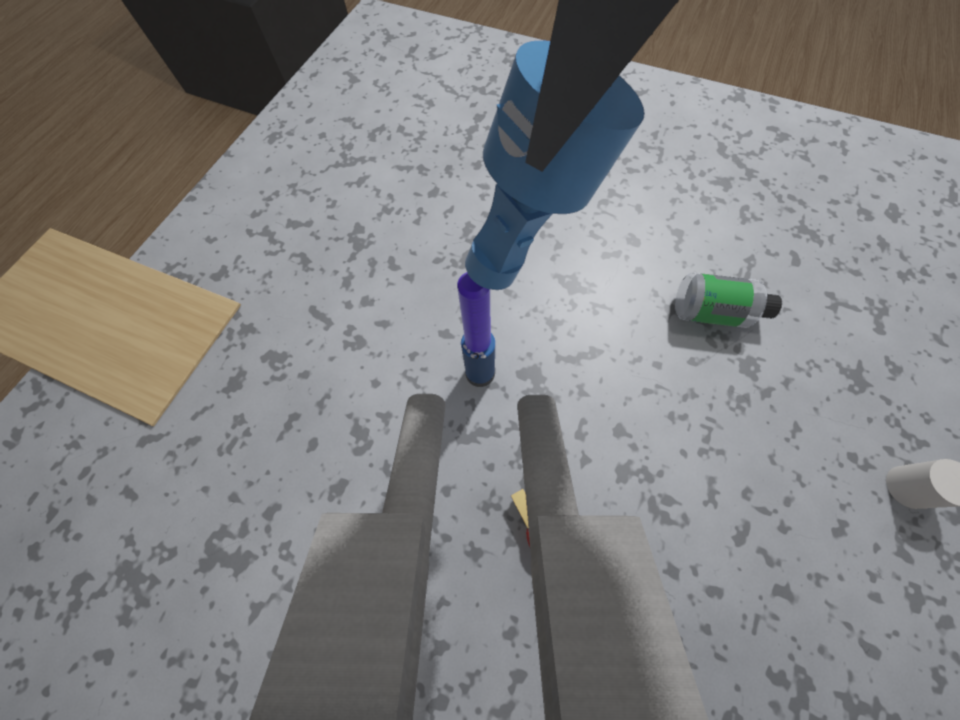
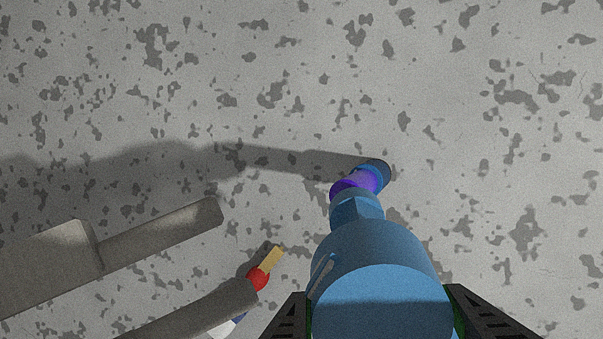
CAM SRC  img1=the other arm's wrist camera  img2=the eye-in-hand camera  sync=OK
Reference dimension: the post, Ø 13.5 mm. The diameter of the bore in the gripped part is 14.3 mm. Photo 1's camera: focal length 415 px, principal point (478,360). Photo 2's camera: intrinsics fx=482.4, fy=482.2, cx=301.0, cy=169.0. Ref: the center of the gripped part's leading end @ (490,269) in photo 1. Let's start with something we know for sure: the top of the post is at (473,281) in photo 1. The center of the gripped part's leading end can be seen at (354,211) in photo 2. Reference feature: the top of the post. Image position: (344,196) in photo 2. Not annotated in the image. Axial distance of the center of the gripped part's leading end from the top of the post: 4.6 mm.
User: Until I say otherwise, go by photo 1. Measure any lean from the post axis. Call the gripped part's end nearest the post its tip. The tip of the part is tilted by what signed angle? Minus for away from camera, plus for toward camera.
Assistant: +7°

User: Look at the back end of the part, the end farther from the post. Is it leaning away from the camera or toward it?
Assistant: Away

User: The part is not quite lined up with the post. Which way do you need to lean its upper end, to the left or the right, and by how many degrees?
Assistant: To the left, 20°

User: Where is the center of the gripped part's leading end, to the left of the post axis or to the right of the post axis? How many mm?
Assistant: Right, 7 mm

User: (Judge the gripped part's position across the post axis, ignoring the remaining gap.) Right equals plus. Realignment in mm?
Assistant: -7 mm

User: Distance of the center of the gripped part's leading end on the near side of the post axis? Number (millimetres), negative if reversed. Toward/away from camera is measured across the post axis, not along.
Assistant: -2

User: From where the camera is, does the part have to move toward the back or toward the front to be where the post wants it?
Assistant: front
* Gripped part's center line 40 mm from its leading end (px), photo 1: (532,183)
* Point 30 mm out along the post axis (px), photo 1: (469,231)
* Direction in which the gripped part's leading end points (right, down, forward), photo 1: [-0.30, 0.48, 0.82]
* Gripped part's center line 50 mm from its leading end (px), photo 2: (371,282)
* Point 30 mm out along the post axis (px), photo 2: (328,208)
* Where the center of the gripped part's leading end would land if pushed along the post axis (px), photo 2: (356,209)
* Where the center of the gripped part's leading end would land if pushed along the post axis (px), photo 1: (490,276)

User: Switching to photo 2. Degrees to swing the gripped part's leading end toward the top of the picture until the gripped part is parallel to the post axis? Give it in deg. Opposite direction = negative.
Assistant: -14

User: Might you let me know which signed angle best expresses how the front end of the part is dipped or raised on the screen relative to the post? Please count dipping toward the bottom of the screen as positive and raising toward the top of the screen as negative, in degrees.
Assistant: -14°
